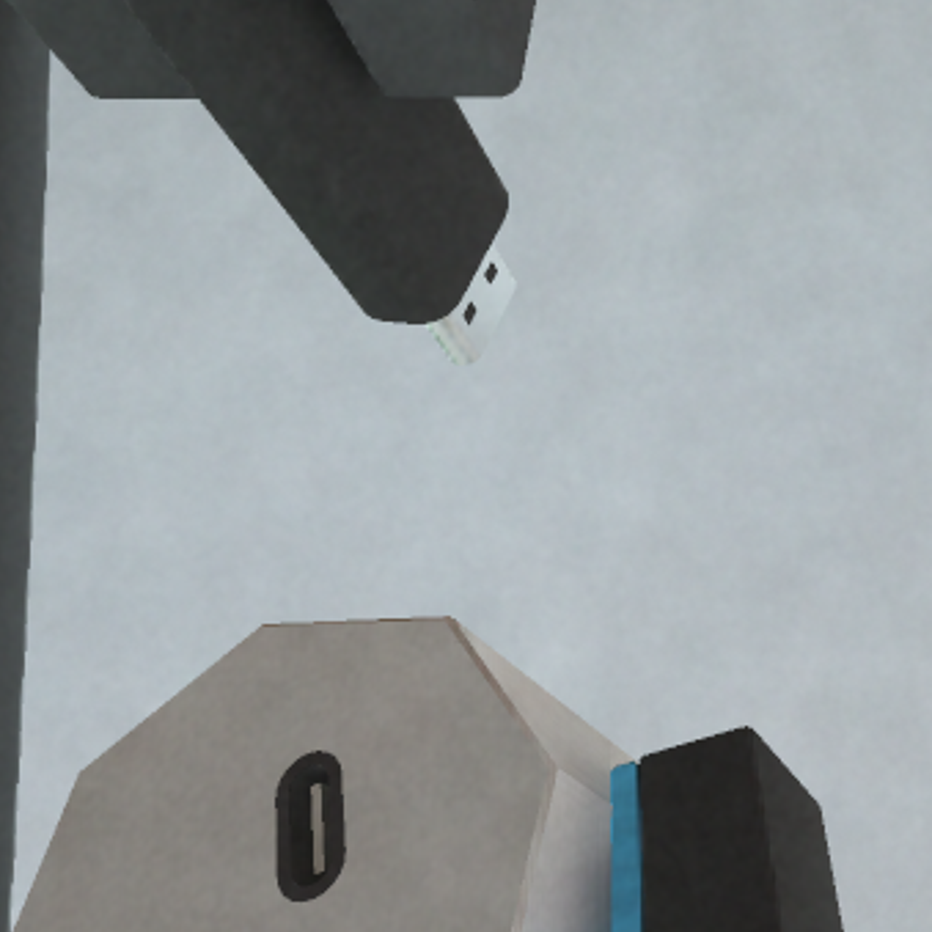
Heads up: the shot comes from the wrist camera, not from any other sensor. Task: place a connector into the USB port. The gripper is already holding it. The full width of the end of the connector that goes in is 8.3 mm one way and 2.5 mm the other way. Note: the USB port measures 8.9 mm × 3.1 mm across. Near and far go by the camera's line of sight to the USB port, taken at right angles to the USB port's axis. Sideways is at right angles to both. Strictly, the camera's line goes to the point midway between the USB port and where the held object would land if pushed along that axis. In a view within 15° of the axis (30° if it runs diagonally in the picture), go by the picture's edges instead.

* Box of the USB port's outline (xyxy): [289, 765, 332, 886]
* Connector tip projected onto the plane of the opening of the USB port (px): (564, 415)
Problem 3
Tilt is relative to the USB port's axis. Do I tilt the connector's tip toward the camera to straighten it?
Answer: Yes.
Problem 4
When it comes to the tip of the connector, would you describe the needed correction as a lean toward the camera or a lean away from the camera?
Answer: Toward
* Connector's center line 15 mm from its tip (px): (381, 165)
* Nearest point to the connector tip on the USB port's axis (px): (185, 766)
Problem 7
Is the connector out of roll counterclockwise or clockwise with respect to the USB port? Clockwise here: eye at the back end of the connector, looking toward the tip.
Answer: Clockwise
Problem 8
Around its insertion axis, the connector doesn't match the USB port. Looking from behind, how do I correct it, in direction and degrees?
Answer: Counter-clockwise by 31°
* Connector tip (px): (485, 322)
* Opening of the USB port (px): (310, 824)
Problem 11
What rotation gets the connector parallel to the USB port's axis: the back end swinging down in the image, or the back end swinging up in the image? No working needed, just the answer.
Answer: Down
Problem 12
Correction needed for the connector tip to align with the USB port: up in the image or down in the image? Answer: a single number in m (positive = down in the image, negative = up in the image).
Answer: 0.0337
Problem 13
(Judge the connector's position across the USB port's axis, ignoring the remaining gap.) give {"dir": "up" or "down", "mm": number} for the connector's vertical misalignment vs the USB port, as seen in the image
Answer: {"dir": "up", "mm": 33.7}
